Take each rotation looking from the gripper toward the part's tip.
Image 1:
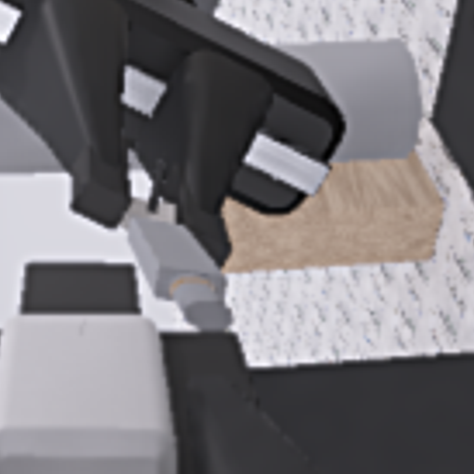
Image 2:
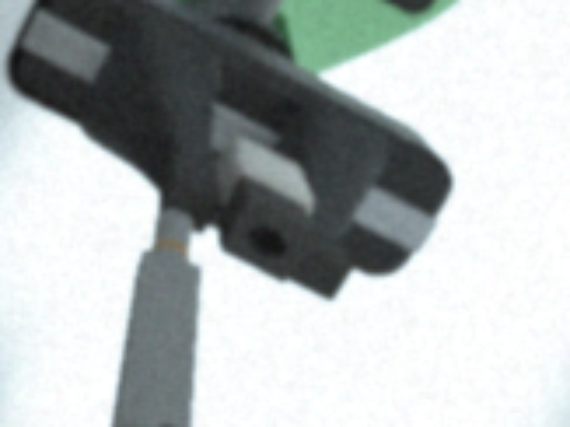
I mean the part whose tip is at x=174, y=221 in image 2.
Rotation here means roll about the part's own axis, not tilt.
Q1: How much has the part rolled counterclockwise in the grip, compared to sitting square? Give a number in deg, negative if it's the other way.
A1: -15

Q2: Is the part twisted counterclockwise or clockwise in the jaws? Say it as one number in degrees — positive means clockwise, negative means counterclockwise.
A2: +15
